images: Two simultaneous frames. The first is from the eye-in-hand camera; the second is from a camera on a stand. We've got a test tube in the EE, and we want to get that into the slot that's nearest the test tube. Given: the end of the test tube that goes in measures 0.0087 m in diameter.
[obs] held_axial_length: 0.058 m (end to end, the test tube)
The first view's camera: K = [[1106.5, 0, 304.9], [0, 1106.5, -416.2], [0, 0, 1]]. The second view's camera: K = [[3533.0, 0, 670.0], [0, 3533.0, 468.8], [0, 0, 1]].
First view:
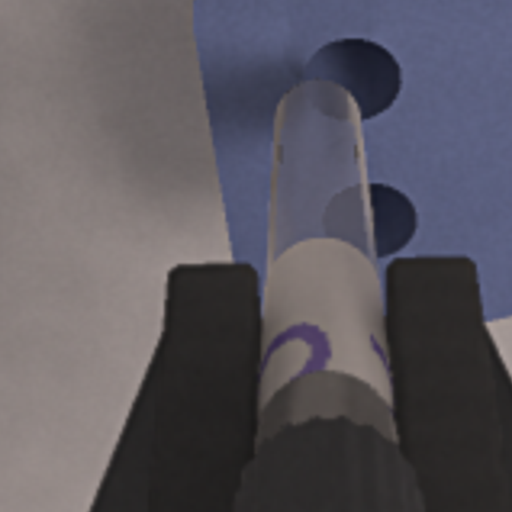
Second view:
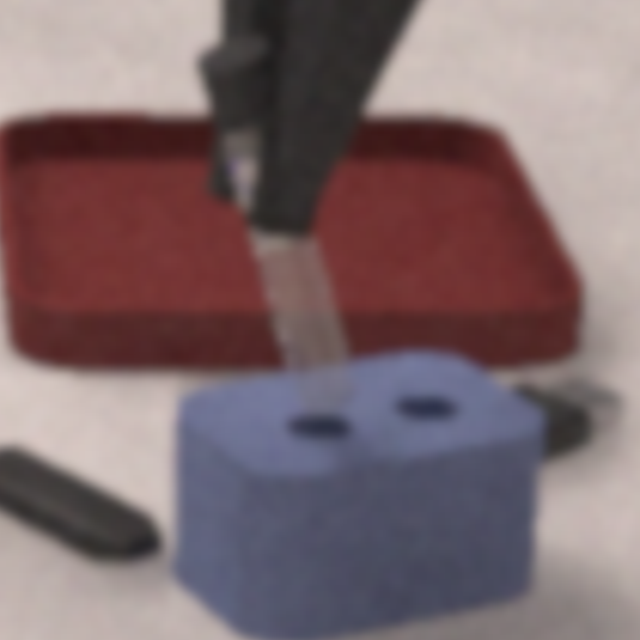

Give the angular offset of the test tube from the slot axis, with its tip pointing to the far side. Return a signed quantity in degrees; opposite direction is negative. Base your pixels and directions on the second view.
7

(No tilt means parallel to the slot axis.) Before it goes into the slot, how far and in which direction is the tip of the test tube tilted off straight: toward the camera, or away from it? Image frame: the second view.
7° away from the camera

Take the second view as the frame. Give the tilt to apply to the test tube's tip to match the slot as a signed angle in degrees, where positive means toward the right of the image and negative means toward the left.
-16°

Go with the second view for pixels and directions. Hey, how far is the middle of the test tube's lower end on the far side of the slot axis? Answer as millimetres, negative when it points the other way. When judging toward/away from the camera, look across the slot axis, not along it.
-3.5

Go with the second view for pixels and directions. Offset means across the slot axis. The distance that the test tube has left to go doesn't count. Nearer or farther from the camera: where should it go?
farther
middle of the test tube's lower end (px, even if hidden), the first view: (317, 118)
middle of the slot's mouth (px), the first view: (352, 80)
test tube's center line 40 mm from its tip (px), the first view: (325, 407)
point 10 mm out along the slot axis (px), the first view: (356, 153)
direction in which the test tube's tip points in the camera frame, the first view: [0.00, 0.02, 1.00]
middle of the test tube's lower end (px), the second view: (329, 401)
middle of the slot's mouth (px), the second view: (320, 426)
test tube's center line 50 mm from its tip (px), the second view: (246, 105)
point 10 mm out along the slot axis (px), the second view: (322, 365)
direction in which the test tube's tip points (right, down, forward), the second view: [0.19, 0.84, 0.51]
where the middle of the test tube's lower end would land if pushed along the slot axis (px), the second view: (328, 436)
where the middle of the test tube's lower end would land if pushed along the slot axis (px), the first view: (316, 78)
